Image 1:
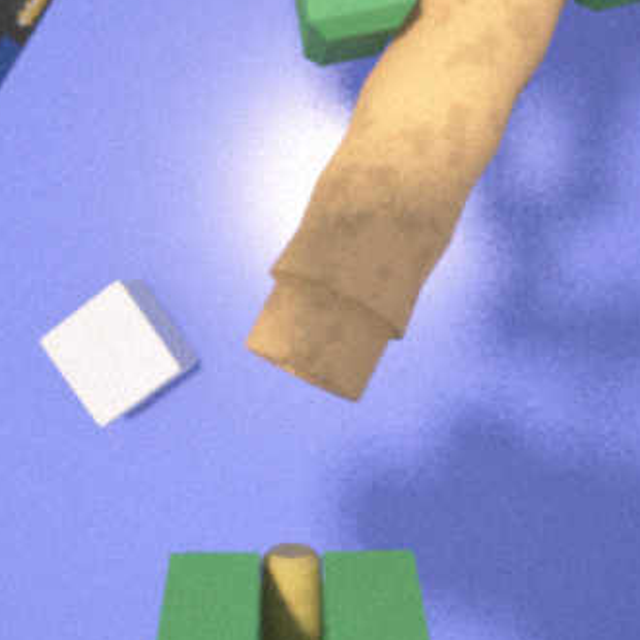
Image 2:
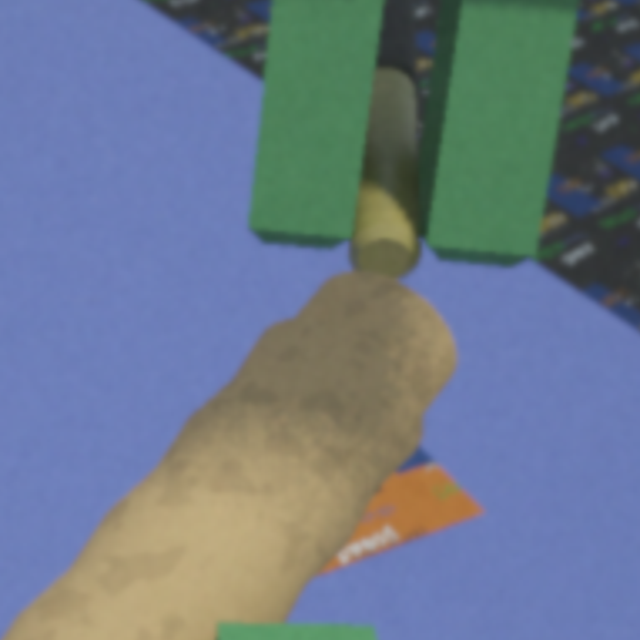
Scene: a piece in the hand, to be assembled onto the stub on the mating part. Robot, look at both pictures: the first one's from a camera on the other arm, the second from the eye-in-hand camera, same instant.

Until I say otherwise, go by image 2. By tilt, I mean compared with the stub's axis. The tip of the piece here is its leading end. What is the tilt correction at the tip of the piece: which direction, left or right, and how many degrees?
Left, 29.0°

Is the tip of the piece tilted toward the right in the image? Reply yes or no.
yes

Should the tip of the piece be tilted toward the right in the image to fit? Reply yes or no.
no

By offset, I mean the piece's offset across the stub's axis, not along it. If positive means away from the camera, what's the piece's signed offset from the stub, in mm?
-8 mm

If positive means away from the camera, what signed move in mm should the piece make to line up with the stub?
+8 mm

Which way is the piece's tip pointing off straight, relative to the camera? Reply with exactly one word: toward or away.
toward
